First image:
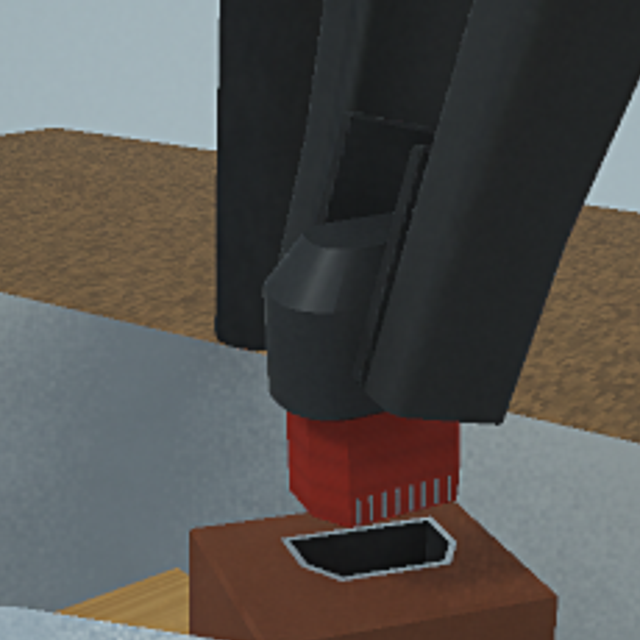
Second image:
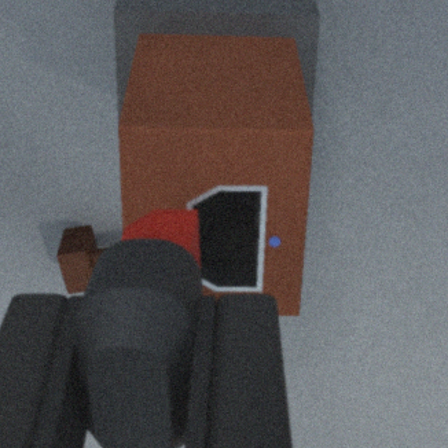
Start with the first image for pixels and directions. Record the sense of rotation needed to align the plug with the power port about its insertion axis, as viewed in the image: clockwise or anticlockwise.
clockwise
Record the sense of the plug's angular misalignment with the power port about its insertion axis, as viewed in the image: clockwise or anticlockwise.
anticlockwise
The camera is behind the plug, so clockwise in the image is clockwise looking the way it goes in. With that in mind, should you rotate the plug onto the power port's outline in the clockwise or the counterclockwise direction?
Rotate it in the clockwise direction.
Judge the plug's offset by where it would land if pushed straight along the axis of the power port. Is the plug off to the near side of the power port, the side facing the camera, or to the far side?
near
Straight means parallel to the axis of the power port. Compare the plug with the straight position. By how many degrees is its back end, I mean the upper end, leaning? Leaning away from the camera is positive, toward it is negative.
-6°
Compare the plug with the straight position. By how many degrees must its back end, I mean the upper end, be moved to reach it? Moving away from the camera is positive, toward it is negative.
+6°
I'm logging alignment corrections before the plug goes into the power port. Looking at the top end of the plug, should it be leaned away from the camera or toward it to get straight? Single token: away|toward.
away
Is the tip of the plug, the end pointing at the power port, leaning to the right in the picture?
Yes
